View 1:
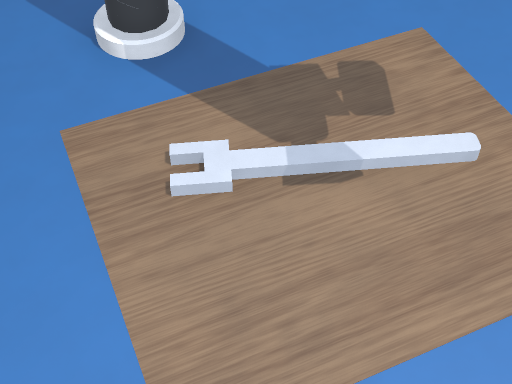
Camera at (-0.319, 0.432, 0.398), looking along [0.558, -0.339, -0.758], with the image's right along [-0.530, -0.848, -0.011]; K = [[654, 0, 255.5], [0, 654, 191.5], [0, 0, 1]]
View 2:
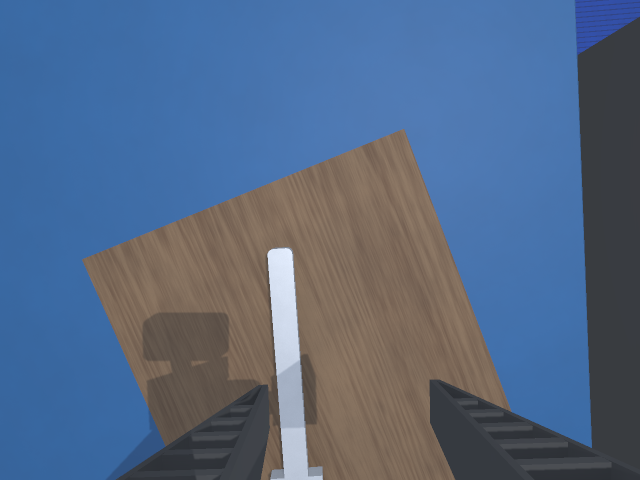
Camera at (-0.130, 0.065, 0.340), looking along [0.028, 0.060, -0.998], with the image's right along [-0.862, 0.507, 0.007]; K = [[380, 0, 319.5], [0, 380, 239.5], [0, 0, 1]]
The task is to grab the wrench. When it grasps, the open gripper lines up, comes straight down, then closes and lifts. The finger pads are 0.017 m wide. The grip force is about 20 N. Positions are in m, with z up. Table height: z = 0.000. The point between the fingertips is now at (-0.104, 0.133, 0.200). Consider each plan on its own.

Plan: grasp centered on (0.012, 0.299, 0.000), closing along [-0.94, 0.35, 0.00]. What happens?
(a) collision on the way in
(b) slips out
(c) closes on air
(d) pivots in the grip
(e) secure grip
a

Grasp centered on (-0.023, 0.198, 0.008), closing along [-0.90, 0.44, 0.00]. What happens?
It's held firmly, and lifts cleanly.

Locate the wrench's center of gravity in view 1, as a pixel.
(311, 158)

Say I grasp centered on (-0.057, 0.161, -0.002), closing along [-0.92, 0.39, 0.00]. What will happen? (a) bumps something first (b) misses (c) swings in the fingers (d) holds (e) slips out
a

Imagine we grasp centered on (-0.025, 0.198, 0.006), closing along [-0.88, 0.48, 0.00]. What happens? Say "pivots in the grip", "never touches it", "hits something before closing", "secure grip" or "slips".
secure grip

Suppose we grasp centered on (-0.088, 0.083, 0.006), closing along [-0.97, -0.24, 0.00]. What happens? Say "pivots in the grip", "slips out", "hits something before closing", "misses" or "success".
pivots in the grip

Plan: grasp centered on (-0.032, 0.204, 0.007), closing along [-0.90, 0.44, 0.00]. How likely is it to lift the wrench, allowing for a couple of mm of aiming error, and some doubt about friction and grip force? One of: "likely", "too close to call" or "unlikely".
likely

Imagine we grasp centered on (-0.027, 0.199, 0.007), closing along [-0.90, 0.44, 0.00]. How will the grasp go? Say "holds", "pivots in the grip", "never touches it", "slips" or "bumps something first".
holds

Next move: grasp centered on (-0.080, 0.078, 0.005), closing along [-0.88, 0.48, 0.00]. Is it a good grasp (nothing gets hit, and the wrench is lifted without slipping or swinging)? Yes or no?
No
